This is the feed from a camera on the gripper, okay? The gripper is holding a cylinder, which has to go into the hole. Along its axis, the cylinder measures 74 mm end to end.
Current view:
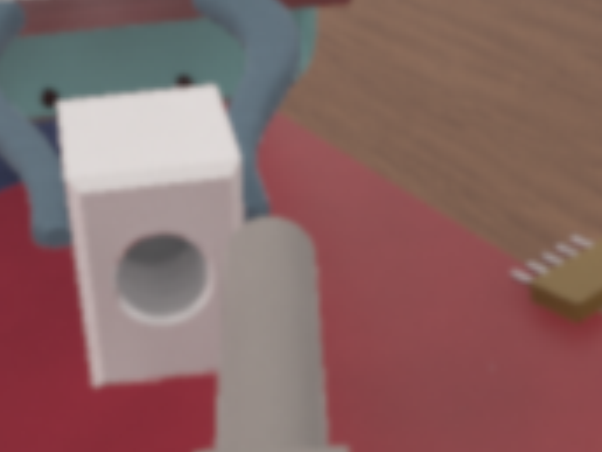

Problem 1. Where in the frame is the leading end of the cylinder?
(269, 259)
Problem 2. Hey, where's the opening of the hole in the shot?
(163, 279)
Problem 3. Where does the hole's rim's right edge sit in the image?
(208, 267)
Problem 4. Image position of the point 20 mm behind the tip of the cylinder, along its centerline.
(270, 333)
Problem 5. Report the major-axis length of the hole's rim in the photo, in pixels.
93
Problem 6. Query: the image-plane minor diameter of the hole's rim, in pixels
82
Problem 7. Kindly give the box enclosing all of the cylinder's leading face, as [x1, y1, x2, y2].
[223, 217, 314, 299]
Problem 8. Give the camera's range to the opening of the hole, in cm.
21.4 cm
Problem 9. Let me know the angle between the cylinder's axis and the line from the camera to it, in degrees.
29
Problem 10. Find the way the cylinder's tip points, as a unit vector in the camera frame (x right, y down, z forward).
[0.03, -0.64, 0.77]
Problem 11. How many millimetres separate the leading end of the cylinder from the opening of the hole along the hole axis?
20 mm
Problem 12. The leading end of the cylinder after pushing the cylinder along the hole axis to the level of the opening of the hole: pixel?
(248, 196)
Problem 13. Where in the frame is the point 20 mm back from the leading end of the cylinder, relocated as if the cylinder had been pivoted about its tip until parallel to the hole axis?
(293, 332)
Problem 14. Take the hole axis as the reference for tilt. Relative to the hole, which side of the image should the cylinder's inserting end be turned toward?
Left
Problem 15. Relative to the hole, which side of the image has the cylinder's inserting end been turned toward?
Right
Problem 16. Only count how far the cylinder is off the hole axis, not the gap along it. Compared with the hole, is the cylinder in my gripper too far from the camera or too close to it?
It's too close to the camera.
